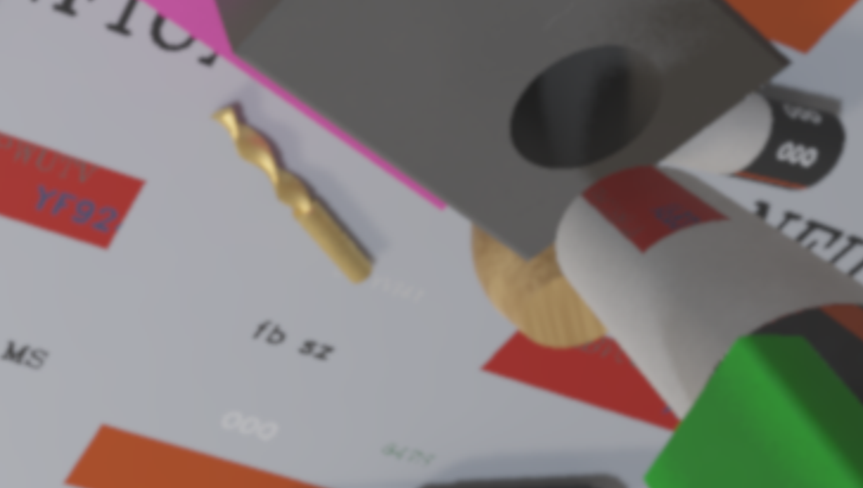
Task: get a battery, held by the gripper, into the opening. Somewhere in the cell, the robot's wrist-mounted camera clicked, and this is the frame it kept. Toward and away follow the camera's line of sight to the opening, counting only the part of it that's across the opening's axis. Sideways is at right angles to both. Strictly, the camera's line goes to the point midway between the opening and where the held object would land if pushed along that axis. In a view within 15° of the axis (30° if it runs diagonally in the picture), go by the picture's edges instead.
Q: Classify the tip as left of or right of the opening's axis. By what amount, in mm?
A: Left, 4.2 mm
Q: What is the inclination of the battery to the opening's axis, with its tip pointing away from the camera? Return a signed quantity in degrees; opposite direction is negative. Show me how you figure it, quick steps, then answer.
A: If it were straight, the battery would be seen about 46° from end-on
It's seen about 25° from end-on
Its rear end leans 46 - 25 = 21° closer to the camera, so its tip points farther from the camera
Answer: 21
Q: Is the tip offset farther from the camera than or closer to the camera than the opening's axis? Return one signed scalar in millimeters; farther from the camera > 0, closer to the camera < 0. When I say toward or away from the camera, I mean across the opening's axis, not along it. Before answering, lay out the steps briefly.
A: Tip at (638, 236), opening at (584, 110)
Gap along the axis ≈ 23.6 mm
Pushed straight in, it lands at (562, 137)
Its miss has a component of 11.3 px farther from the camera
Scale that way ≈ 5.62 px/mm
Offset = 11.3 / 5.62 = 2.0 mm
Answer: 2.0
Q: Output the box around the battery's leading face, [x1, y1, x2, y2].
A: [555, 164, 724, 305]
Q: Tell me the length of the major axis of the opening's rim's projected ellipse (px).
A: 164 px
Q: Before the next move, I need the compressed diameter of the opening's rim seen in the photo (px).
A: 109 px
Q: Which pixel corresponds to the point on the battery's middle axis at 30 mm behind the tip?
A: (741, 329)
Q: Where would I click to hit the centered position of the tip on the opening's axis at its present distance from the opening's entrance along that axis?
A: (665, 207)
